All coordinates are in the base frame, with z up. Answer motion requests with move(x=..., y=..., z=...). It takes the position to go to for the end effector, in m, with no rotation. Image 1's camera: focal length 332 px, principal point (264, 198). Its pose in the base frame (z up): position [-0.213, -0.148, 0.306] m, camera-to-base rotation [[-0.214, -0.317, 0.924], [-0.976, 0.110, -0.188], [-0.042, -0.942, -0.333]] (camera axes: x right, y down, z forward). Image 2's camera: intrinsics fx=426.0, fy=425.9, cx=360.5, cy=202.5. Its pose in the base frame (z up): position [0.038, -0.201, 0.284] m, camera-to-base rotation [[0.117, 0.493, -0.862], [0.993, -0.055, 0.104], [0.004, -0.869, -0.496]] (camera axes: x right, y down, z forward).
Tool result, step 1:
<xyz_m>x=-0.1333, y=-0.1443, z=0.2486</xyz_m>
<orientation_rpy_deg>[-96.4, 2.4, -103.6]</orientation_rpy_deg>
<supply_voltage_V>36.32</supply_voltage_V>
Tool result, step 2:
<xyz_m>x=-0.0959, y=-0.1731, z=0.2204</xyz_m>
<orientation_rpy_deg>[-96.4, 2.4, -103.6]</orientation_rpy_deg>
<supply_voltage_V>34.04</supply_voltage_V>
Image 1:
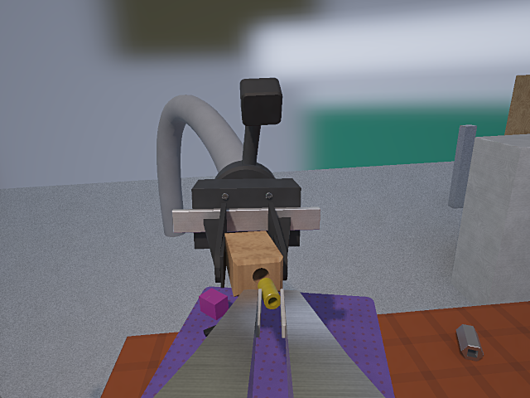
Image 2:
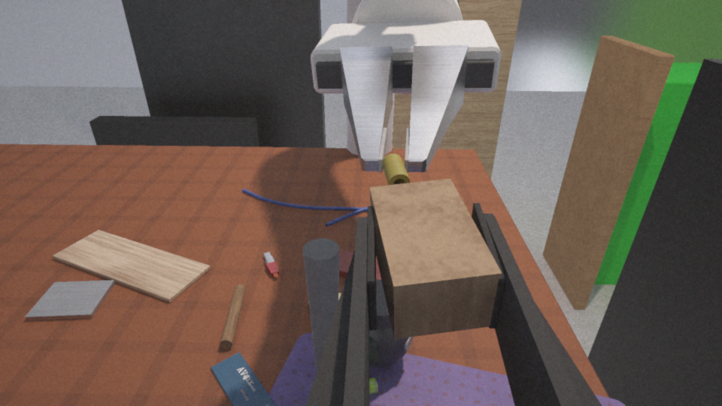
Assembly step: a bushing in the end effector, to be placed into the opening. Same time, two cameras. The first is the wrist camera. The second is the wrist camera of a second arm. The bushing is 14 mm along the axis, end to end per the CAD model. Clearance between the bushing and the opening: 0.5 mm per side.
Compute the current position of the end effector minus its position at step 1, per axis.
x=0.0374, y=-0.0288, z=-0.0282
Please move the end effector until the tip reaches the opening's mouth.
move(x=-0.0858, y=-0.1730, z=0.2191)
